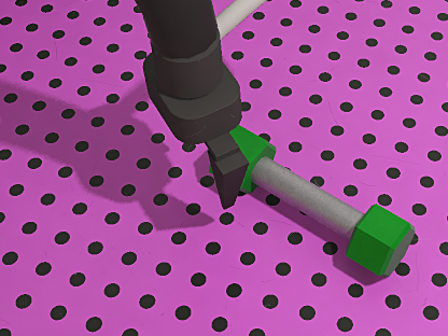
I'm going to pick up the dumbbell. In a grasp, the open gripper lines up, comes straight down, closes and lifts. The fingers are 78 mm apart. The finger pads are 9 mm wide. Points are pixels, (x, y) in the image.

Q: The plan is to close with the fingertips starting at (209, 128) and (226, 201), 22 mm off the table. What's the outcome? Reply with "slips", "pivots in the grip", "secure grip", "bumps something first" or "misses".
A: slips
